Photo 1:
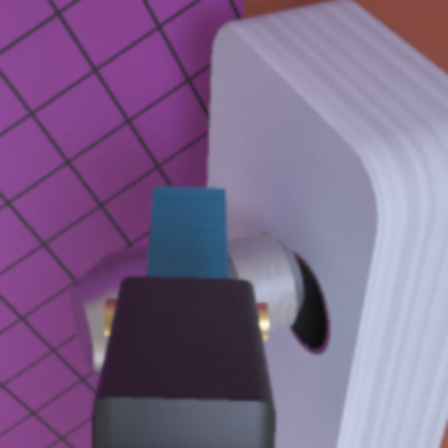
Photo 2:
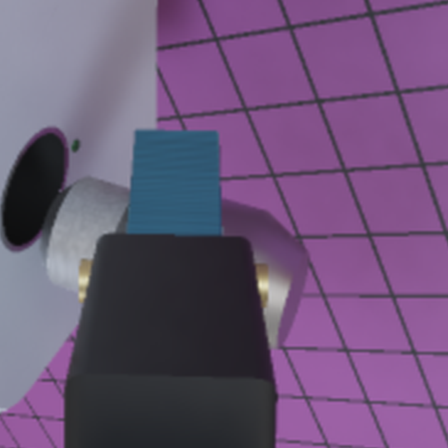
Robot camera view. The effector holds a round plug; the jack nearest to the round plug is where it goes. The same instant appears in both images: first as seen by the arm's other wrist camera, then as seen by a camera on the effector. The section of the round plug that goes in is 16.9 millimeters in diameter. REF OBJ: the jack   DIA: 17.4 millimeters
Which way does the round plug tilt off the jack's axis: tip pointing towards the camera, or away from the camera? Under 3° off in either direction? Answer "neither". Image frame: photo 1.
neither
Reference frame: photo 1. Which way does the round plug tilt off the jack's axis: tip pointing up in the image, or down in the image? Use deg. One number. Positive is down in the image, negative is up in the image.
3.0
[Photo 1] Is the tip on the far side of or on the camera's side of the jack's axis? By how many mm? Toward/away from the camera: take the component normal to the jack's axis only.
4.5 mm to the camera's side
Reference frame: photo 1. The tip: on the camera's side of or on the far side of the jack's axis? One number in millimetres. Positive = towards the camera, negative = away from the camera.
4.5
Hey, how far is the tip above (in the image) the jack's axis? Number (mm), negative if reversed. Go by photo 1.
5.1
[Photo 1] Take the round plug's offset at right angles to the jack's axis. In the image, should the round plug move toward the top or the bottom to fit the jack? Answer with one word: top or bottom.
bottom
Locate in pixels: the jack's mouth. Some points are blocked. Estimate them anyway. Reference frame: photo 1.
(301, 302)
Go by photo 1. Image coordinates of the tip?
(287, 276)
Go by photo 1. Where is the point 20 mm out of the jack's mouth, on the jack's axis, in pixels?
(199, 335)
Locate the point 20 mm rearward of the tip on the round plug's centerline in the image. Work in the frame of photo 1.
(179, 303)
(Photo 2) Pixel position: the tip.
(58, 225)
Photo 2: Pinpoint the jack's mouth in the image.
(35, 189)
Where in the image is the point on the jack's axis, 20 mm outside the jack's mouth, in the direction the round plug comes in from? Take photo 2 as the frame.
(157, 233)
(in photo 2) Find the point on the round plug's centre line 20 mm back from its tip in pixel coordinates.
(182, 264)
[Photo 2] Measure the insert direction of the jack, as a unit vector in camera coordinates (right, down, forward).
[-0.89, -0.30, 0.35]
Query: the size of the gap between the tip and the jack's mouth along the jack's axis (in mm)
3.0
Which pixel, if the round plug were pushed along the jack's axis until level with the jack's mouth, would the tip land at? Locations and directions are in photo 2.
(41, 219)
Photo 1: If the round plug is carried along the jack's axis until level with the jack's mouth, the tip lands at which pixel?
(303, 271)
